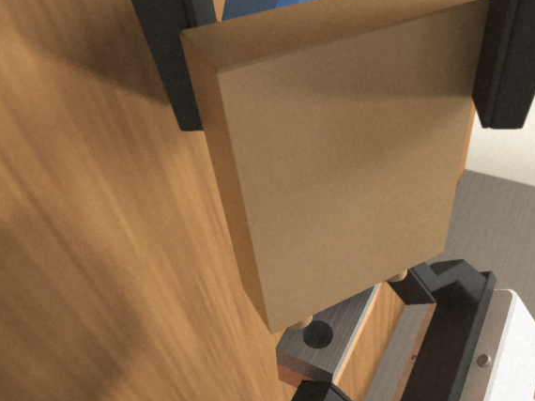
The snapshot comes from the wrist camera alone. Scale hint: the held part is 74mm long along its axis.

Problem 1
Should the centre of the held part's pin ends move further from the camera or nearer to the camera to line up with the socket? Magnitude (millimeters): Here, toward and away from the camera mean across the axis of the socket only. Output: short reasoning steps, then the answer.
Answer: Leading end at (346, 294), socket at (340, 290)
Gap along the axis ≈ 4.2 mm
Pushed straight in, it lands at (345, 301)
Its miss has a component of 10.7 px nearer to the camera
Scale that way ≈ 3.06 px/mm
Offset = 10.7 / 3.06 = 3.5 mm
So: further, 3.5 mm
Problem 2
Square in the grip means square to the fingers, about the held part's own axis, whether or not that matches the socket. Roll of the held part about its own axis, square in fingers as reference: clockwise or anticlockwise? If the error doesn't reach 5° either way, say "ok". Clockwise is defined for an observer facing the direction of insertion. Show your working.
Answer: Across its leading end, its midline runs from (284, 324) to (403, 267)
Square in the fingers, that would run from (277, 294) to (416, 294)
So it's rolled about 32° anticlockwise
So: anticlockwise
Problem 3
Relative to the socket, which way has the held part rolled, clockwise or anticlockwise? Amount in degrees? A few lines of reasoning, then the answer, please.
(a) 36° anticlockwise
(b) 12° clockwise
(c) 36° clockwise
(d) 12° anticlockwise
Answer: Across its leading end, its midline runs from (284, 324) to (403, 267)
Matched to the socket, that would run from (316, 349) to (372, 248)
So it's rolled about 36° clockwise
So: c
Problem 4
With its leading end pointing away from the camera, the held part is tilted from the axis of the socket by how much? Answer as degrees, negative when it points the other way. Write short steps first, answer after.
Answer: If it were straight, the held part would be seen about 30° from end-on
It's seen about 39° from end-on
Its tail end leans 39 - 30 = 9° further from the camera, so its leading end points nearer to the camera
So: -9
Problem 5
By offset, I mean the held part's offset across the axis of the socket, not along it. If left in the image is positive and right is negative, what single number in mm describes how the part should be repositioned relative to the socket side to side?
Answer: +1.9 mm
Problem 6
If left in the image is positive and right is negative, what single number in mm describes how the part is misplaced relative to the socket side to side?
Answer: -1.9 mm
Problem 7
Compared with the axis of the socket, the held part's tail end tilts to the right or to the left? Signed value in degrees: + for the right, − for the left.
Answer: -6
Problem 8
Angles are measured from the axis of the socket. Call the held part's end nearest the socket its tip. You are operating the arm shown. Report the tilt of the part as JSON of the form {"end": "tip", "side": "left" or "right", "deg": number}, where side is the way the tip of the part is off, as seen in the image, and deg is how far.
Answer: {"end": "tip", "side": "right", "deg": 6}
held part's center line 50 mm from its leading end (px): (344, 137)
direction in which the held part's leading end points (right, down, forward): [0.01, 0.67, 0.74]
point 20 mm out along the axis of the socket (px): (345, 250)
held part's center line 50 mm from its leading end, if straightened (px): (367, 164)
